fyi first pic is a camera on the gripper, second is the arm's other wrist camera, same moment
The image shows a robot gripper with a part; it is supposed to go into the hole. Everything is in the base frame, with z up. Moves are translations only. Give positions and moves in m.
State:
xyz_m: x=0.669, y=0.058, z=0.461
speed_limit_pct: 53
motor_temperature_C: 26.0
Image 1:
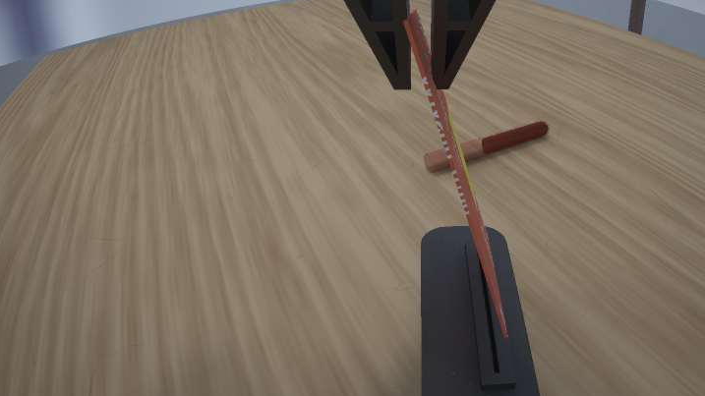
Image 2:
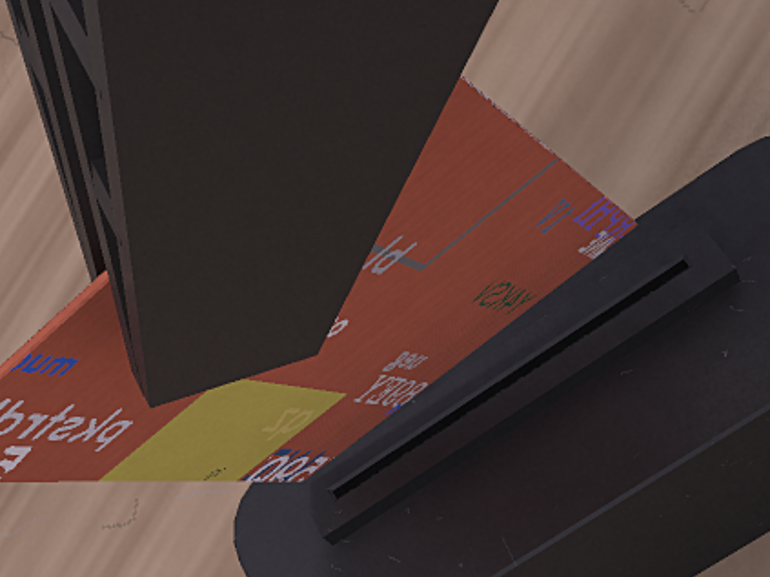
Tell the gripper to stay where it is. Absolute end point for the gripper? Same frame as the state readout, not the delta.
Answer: x=0.669, y=0.058, z=0.461
